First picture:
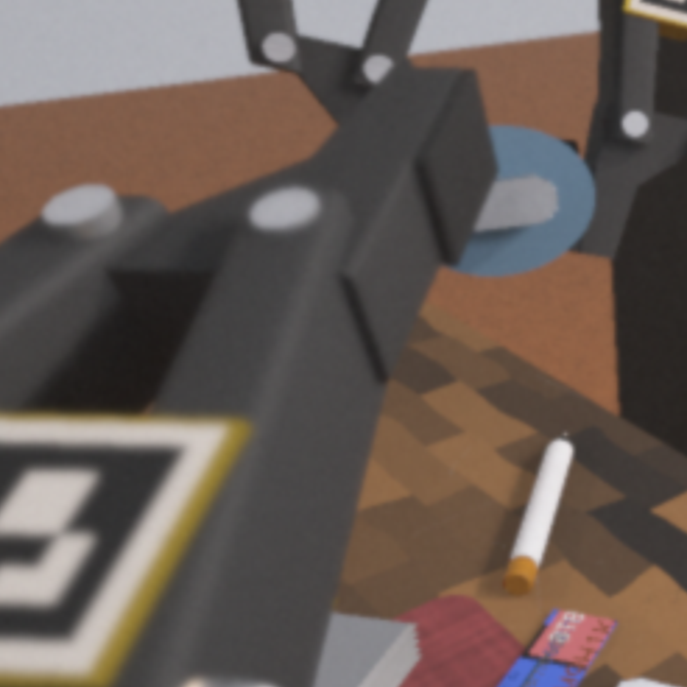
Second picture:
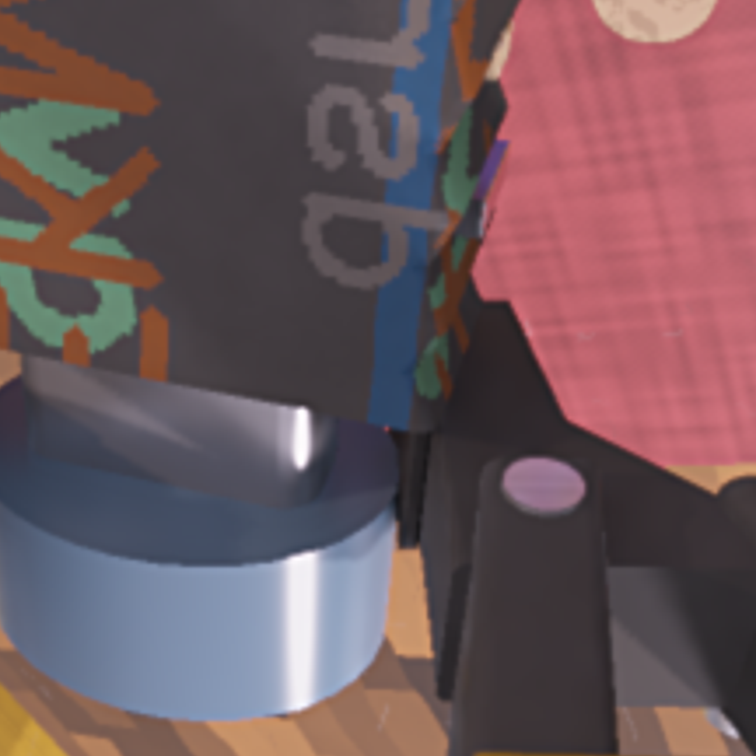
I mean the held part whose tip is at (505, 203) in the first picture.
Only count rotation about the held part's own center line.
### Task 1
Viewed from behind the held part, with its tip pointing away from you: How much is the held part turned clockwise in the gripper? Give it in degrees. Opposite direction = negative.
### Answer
17
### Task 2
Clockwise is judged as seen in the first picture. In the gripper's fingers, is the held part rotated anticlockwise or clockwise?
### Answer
Anticlockwise
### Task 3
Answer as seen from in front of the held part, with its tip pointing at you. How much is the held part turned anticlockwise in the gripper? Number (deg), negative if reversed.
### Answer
17
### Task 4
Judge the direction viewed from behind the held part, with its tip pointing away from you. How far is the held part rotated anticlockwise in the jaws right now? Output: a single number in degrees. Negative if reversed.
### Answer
-17
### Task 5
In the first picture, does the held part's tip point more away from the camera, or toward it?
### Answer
Toward
